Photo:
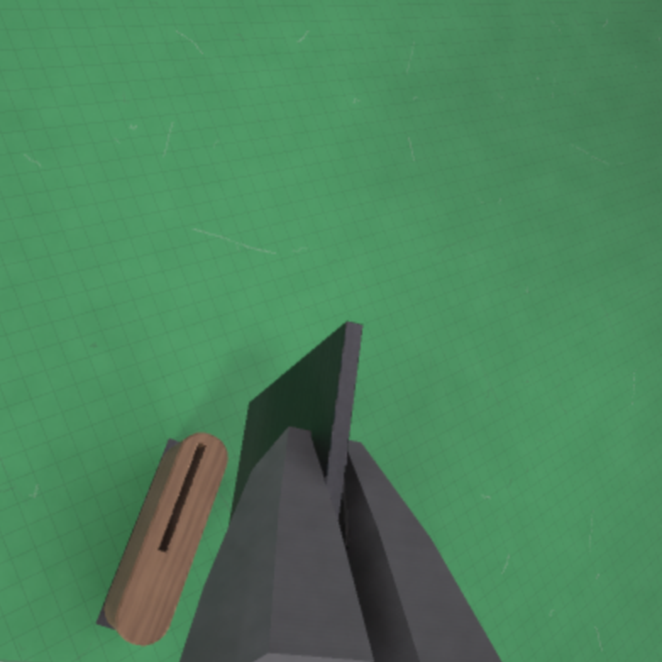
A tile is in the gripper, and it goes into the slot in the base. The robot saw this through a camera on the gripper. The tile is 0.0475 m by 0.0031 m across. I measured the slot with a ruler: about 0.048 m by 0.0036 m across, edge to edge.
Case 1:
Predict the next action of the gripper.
Tilt the tile's rear end 7.0° right and 2.7° up in the image, pivoting on its leading end. Twist it 10.9° clockwise, as seen from its rear end. Then slide it straight in.
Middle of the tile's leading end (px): (241, 478)
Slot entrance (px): (183, 495)
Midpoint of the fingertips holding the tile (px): (305, 453)
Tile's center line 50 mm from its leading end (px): (279, 469)
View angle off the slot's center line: 12.6°
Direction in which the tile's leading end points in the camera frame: [-0.25, 0.20, 0.95]
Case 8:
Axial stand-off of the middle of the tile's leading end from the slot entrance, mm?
Can't tell exactly from nearly end-on: roughly 74 to 103 mm. A side view would settle it.
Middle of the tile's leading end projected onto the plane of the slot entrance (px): (183, 495)
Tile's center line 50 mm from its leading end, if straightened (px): (304, 460)
